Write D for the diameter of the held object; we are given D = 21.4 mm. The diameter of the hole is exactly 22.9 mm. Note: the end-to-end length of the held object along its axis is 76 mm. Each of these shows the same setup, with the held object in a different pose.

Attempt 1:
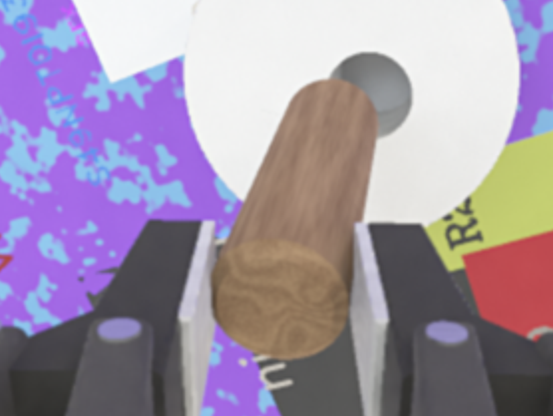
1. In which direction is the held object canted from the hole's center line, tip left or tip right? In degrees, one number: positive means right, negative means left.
-2
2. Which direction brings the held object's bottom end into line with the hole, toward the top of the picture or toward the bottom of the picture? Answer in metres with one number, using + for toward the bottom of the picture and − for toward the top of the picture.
0.0004
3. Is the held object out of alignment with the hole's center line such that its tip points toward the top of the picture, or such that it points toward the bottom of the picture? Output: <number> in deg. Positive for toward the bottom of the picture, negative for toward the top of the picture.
-7
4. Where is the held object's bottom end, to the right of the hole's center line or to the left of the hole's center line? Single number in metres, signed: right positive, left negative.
-0.0054

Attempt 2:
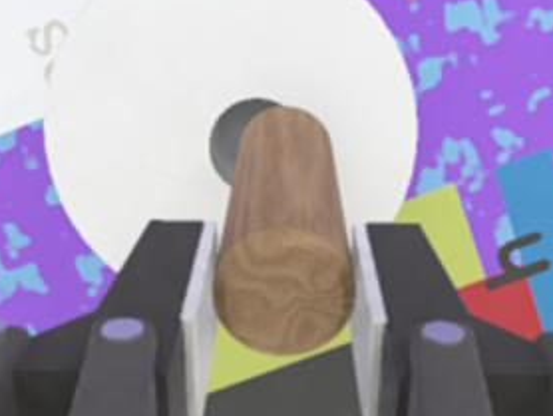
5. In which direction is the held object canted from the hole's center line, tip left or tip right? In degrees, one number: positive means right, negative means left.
1
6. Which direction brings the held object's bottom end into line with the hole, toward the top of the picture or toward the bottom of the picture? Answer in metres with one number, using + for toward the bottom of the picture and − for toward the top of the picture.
-0.0002
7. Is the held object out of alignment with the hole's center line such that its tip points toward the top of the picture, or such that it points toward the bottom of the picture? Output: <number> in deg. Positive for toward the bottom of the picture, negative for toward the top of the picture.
-8
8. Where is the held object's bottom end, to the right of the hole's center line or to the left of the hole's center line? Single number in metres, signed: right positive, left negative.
0.0066

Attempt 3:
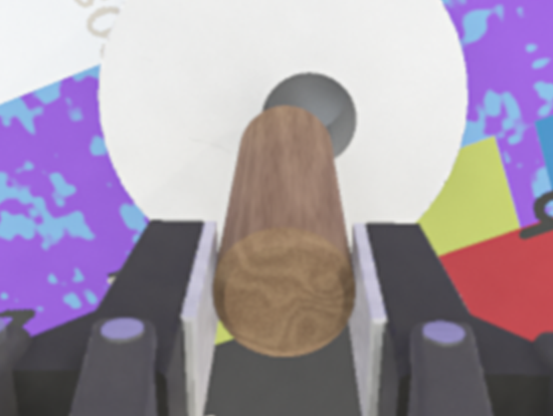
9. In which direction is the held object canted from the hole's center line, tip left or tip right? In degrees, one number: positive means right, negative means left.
0
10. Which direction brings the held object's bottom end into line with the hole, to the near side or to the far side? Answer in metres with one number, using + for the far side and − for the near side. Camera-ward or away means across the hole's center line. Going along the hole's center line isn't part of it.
-0.0046
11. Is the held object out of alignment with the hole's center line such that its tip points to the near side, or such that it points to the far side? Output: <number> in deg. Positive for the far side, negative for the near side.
0
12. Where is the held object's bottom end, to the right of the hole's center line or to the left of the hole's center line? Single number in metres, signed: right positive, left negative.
-0.0057

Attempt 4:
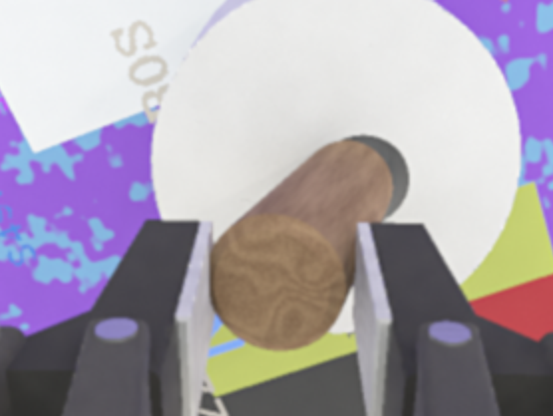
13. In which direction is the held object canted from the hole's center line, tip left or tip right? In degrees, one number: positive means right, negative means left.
10
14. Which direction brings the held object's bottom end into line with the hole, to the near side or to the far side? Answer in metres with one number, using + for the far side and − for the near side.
0.0010
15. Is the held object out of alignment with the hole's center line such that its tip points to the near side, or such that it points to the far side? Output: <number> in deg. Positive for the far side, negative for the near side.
10
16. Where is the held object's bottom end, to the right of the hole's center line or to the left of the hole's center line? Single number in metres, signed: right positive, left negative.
-0.0034

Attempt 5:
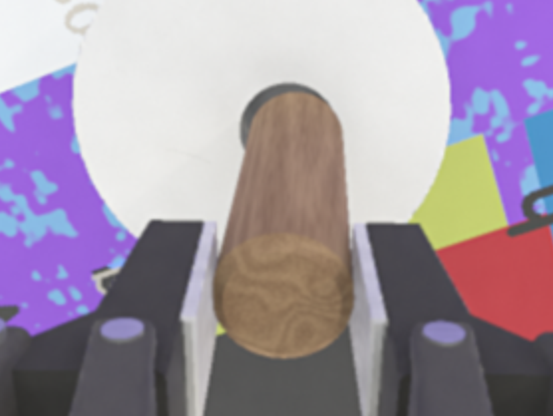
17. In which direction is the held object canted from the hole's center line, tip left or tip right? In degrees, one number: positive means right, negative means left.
2
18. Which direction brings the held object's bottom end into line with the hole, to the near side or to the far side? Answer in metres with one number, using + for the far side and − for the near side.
-0.0002
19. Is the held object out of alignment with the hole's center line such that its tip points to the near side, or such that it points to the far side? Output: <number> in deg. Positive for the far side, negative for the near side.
0
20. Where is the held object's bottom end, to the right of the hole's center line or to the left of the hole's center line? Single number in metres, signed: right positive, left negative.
0.0019

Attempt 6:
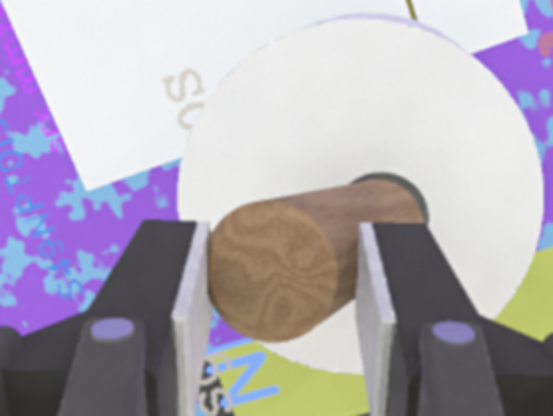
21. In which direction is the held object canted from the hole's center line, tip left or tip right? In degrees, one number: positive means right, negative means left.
12
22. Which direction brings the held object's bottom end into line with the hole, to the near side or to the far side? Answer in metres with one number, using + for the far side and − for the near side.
-0.0005
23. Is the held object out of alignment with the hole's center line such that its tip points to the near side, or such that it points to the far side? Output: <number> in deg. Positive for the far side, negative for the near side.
9
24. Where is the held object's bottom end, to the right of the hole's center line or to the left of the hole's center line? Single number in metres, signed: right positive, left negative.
-0.0002

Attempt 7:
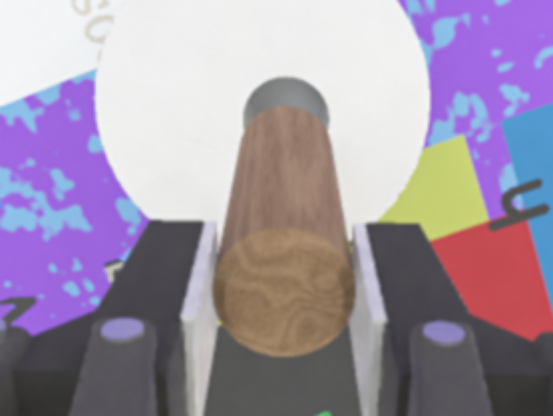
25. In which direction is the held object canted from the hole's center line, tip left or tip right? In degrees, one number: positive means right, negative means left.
0
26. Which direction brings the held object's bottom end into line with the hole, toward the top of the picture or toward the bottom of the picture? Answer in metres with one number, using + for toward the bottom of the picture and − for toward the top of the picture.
0.0000
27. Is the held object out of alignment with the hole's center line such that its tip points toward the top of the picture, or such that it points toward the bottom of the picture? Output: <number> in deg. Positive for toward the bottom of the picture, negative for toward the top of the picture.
0
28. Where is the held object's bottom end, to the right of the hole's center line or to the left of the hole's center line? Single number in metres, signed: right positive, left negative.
0.0000

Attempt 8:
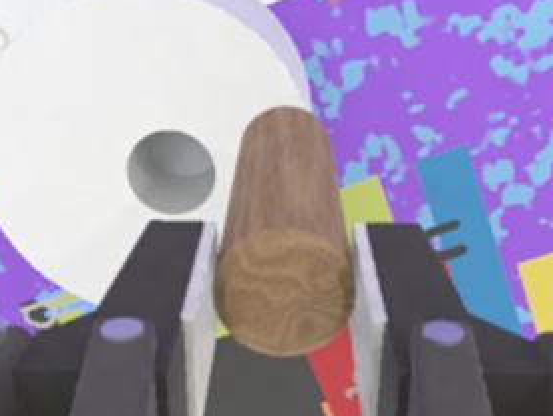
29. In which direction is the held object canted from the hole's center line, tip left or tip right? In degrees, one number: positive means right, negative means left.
0
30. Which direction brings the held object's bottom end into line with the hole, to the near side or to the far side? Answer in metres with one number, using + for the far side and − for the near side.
0.0187
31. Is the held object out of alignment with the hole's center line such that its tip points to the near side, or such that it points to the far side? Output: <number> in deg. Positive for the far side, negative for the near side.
0
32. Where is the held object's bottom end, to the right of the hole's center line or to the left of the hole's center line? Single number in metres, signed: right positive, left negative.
0.0256
